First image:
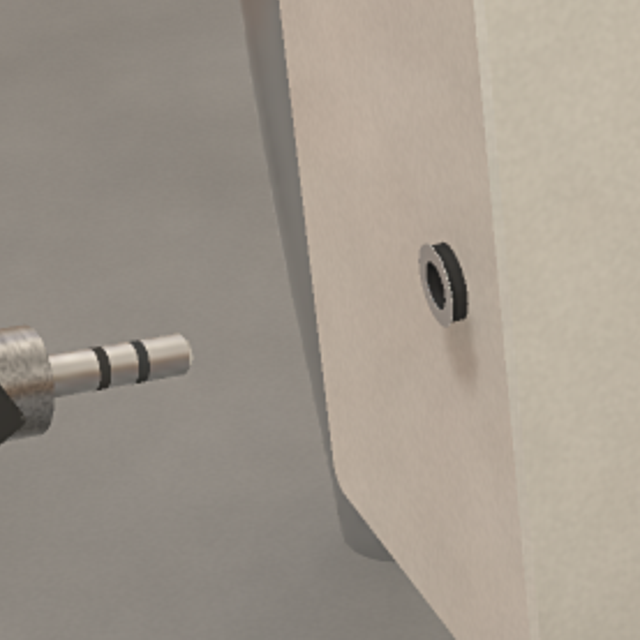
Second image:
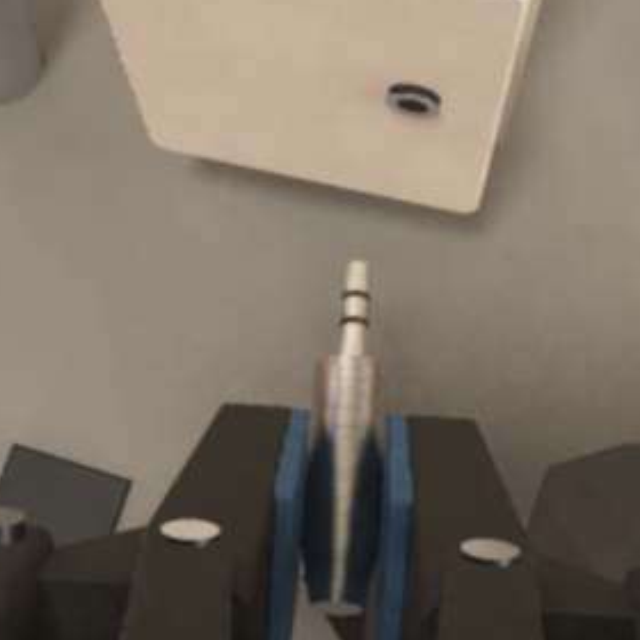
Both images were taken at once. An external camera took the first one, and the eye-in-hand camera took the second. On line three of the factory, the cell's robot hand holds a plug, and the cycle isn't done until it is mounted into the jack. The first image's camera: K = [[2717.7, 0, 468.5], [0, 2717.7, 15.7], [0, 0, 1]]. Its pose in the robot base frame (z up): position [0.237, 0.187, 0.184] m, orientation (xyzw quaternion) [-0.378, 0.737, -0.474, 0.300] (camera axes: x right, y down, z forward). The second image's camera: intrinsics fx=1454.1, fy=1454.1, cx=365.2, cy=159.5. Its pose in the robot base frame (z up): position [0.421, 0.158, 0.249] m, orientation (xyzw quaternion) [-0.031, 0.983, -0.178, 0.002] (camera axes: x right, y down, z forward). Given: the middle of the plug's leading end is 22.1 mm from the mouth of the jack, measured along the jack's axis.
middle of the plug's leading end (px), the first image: (185, 353)
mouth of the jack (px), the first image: (436, 285)
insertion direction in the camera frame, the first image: [0.91, -0.22, 0.34]

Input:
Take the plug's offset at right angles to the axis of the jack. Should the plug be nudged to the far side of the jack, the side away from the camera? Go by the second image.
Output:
No

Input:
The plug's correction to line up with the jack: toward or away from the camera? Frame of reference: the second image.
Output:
Toward

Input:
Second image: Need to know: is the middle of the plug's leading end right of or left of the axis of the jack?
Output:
left

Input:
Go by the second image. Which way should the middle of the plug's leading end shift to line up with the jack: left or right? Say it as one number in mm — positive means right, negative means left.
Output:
2
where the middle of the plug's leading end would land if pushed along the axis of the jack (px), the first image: (427, 287)

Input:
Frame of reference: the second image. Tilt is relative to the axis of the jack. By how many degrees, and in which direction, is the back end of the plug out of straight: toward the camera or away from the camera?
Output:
11°, toward the camera

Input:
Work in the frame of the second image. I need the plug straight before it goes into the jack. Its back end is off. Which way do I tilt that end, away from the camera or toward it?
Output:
Away from the camera.
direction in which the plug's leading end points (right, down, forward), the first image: [0.84, -0.09, 0.54]

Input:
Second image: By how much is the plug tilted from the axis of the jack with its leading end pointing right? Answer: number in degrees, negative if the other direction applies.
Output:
-9

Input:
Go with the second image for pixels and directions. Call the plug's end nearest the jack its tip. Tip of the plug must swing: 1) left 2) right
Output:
2
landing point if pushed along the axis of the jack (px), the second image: (396, 105)
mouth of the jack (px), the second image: (412, 105)
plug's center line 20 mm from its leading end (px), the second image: (348, 417)
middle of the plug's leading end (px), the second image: (358, 265)
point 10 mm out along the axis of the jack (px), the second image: (396, 177)
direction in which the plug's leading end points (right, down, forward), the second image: [0.06, -0.85, 0.52]

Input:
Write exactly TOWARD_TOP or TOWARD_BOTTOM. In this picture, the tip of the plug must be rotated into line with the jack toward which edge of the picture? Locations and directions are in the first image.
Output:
TOWARD_TOP
